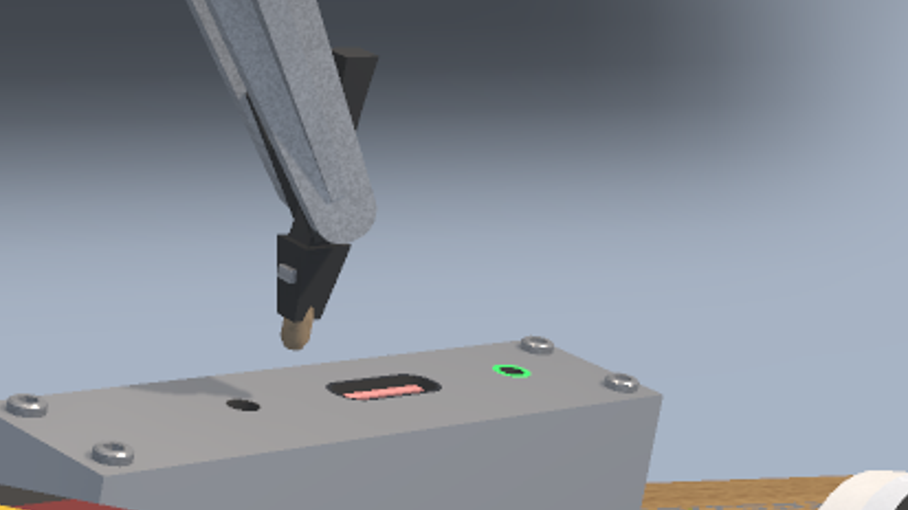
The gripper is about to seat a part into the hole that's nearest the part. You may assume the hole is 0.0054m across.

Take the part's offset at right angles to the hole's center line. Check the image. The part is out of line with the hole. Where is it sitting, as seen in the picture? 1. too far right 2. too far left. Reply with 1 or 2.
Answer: 1

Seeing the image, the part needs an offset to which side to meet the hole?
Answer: The left

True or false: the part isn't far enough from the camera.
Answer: False

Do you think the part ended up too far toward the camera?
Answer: No

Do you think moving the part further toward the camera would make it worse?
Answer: No

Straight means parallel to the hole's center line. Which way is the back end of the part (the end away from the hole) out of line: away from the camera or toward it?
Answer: Toward it
